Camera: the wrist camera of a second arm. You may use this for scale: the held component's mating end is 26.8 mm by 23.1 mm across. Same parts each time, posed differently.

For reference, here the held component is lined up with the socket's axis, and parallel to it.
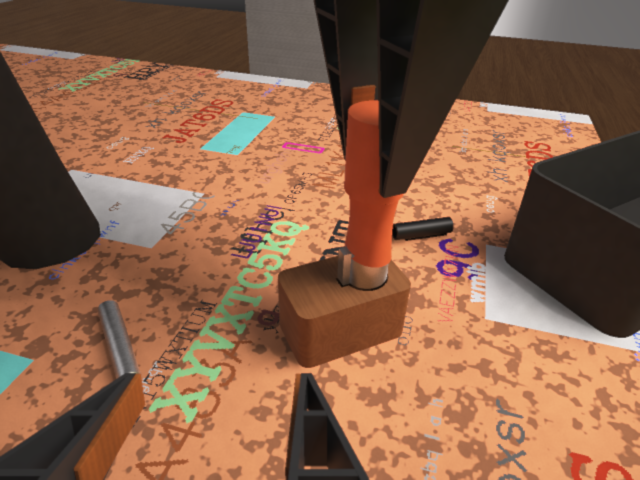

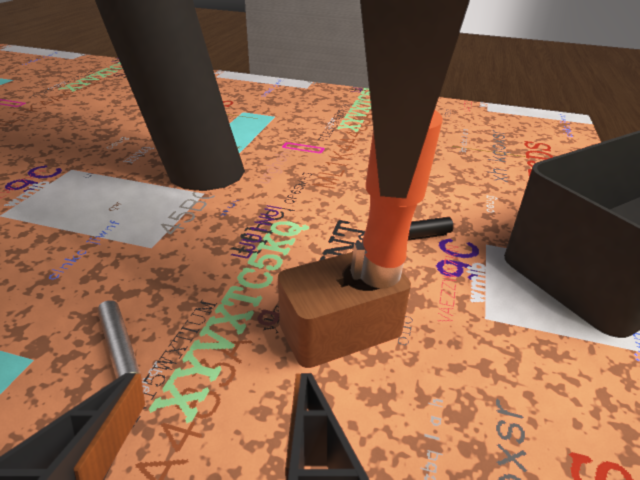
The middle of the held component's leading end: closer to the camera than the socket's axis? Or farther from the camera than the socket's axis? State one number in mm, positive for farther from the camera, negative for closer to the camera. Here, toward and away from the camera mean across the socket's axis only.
1.6

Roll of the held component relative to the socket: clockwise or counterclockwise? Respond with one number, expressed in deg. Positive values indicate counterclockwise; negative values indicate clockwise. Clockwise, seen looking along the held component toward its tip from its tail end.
-14

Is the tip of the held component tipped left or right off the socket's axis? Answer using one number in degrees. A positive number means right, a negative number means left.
-3
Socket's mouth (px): [365, 275]
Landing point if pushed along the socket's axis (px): [378, 274]

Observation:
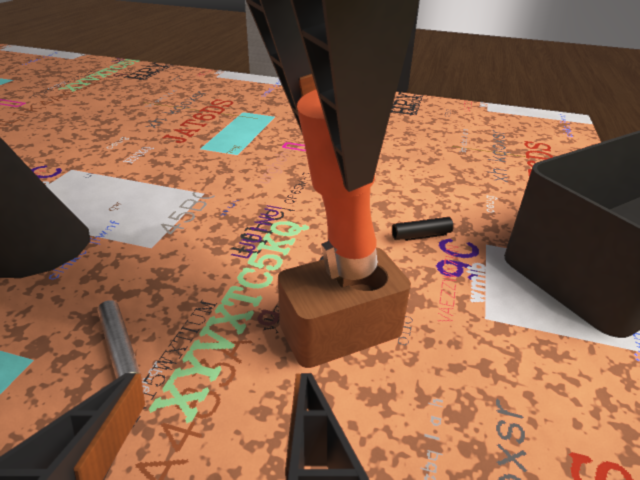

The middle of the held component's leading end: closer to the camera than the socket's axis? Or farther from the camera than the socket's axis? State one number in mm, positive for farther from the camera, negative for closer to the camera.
-4.0

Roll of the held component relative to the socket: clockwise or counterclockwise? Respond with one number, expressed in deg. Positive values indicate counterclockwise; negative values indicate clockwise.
2

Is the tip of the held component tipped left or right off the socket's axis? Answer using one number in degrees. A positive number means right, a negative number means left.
9
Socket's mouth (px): [365, 275]
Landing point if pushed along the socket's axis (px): [353, 279]

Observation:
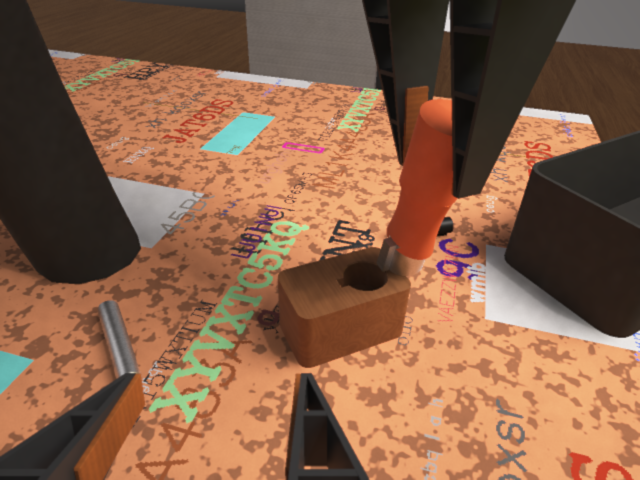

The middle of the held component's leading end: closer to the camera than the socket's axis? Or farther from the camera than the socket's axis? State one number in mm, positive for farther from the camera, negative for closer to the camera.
13.0

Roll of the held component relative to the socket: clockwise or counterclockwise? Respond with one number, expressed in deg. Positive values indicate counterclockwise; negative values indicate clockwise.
4

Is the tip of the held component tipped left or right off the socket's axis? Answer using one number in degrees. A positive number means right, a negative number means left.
-7
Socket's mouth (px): [365, 275]
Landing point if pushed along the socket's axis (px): [401, 264]

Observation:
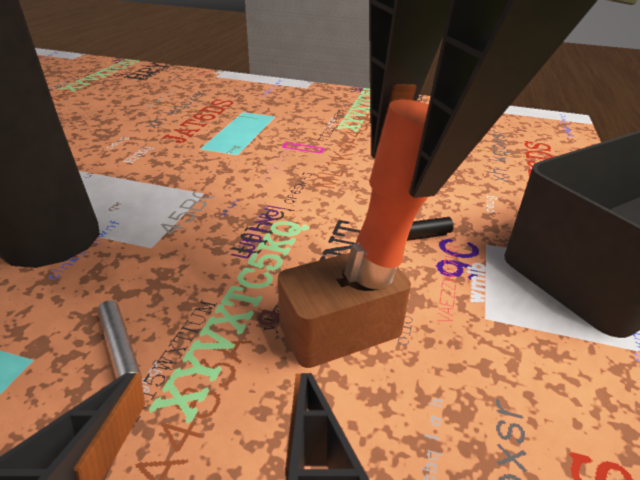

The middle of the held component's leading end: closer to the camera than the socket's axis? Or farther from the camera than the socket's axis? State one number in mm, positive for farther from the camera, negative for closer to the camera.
-1.4

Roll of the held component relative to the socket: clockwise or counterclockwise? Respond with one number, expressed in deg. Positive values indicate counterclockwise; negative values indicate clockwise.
0

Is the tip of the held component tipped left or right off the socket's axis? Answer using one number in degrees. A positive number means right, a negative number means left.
-9
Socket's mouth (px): [365, 275]
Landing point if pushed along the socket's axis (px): [370, 277]

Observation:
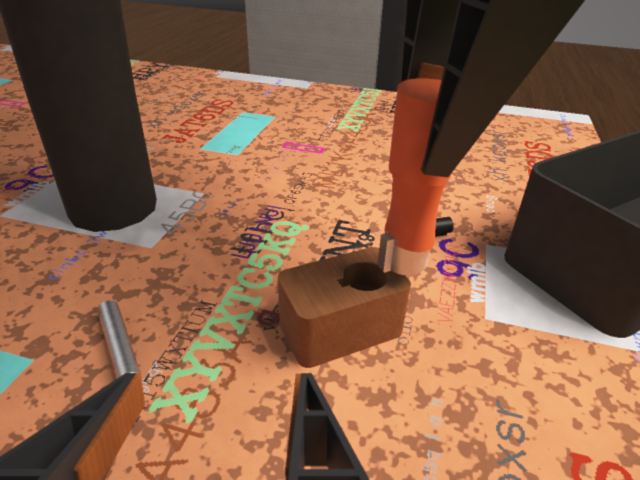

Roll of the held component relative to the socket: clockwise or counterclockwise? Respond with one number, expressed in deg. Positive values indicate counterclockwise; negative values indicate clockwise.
3

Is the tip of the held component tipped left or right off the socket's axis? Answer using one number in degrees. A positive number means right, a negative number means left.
0
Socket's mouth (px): [365, 275]
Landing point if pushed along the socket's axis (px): [402, 277]

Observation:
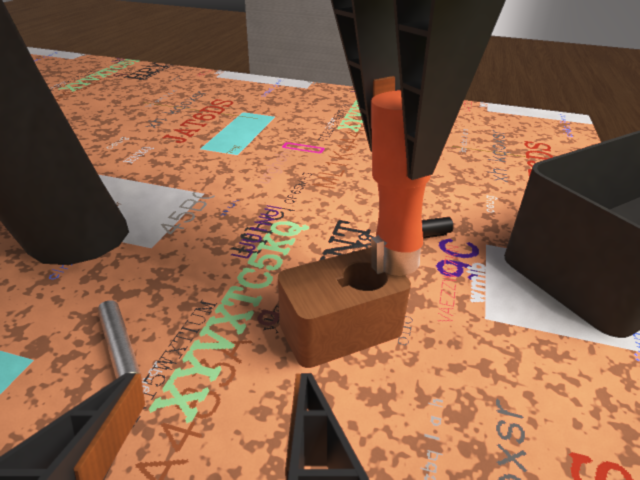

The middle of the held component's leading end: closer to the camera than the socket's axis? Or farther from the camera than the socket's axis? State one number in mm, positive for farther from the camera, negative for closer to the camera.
11.7

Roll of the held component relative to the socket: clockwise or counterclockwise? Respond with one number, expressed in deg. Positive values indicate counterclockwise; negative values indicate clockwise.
0

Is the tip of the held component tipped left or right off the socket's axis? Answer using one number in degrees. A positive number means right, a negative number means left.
5
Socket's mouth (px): [365, 275]
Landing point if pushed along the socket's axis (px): [398, 265]

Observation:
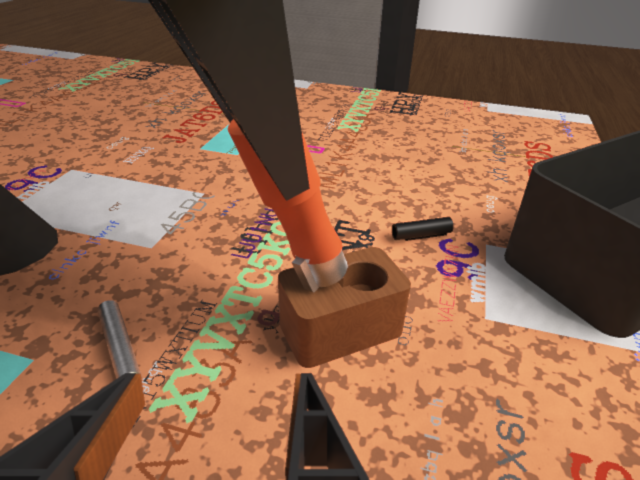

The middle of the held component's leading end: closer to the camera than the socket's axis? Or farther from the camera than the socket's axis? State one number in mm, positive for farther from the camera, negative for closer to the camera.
-4.5

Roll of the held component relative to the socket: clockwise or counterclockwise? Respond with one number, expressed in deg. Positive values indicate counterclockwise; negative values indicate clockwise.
27

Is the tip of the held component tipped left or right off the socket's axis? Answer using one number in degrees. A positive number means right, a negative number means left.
19
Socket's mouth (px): [365, 275]
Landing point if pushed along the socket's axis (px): [326, 278]
